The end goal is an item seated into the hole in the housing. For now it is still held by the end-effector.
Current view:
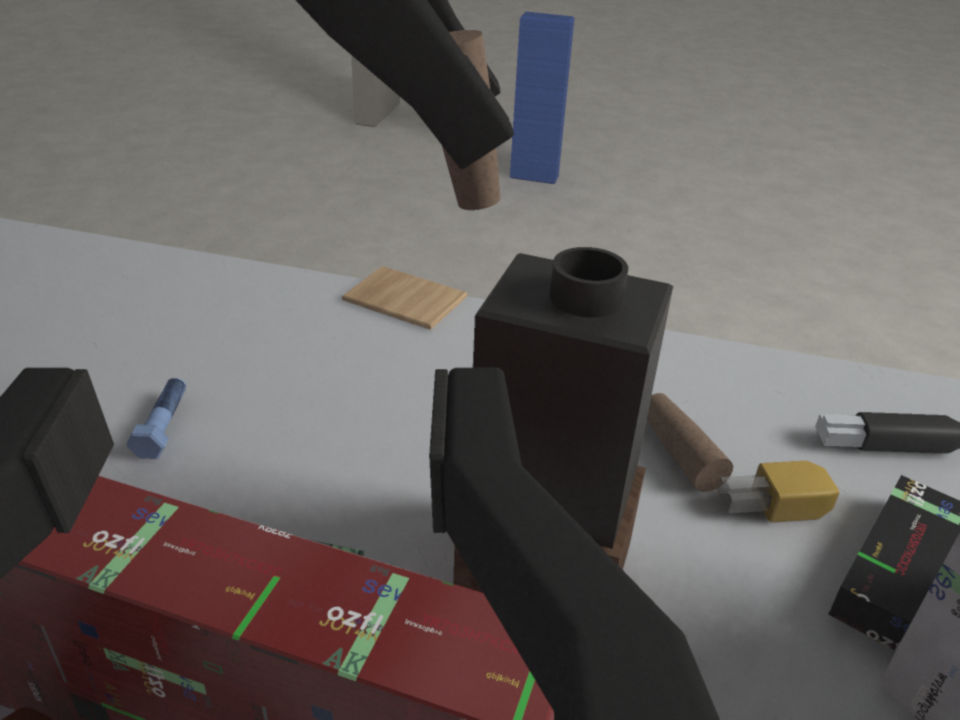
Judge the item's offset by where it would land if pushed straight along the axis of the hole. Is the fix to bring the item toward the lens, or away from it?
Toward the lens, 24.4 mm.

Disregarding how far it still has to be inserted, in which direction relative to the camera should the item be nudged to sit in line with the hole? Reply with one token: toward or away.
toward

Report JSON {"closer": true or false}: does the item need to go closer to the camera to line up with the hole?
{"closer": true}

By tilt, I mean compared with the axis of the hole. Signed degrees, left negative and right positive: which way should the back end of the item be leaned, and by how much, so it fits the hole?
+11.9°

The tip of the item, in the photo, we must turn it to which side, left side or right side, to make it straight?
left

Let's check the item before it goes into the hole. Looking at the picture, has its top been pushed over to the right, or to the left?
Left

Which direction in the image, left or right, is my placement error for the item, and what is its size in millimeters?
Left, 30.6 mm

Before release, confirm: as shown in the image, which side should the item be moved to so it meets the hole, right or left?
Right

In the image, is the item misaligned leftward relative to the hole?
Yes

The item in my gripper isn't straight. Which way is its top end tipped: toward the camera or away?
Away from the camera.

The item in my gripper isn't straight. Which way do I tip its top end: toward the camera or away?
Toward the camera.

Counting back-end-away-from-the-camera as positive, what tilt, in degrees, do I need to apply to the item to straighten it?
-1.9 degrees
